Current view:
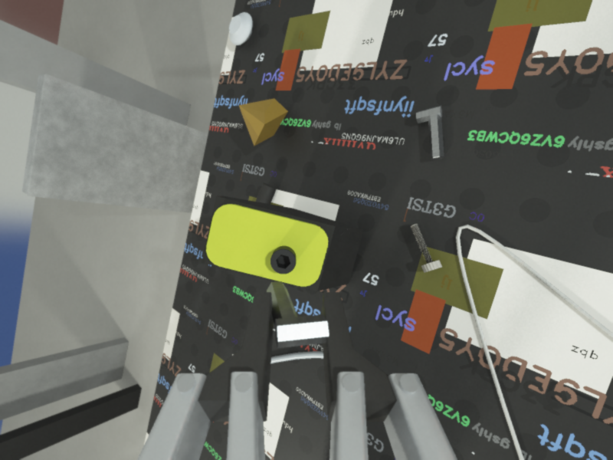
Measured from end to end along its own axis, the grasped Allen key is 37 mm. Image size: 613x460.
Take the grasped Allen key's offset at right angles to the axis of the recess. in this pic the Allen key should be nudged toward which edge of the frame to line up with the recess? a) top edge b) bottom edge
b
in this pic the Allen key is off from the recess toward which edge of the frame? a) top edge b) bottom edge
a
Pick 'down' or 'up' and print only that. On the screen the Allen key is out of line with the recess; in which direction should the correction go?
down
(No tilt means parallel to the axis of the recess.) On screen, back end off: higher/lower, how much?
Lower, 5.3°
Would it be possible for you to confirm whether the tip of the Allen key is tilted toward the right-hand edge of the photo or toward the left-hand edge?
It is tilted toward the left-hand edge.
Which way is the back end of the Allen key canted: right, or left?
It's canted right.
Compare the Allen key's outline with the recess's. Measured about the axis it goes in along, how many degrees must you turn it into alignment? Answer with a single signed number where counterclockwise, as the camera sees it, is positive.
-14.3 degrees
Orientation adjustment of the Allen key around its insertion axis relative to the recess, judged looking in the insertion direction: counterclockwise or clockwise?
clockwise
